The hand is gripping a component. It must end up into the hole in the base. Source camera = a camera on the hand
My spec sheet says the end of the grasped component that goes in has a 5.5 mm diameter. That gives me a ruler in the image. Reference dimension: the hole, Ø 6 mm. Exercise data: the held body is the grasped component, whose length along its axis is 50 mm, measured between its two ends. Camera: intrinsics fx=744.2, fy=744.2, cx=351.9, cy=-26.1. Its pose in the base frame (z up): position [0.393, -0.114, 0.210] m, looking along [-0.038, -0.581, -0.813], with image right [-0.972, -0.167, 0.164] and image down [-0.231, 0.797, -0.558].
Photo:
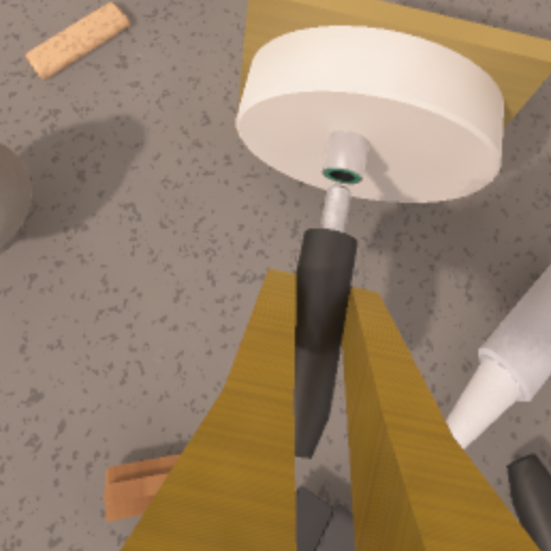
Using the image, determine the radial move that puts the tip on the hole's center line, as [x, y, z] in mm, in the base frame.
[0.0, 0.0, -0.2]

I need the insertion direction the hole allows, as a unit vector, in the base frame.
[0.00, -1.00, 0.00]

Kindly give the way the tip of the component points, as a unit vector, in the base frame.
[0.00, -1.00, 0.00]
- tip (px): [340, 188]
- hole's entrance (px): [342, 176]
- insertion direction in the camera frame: [0.17, -0.80, 0.58]
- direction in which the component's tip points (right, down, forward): [0.17, -0.80, 0.58]
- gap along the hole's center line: 3 mm
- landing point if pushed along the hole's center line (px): [342, 175]
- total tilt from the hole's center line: 0 degrees
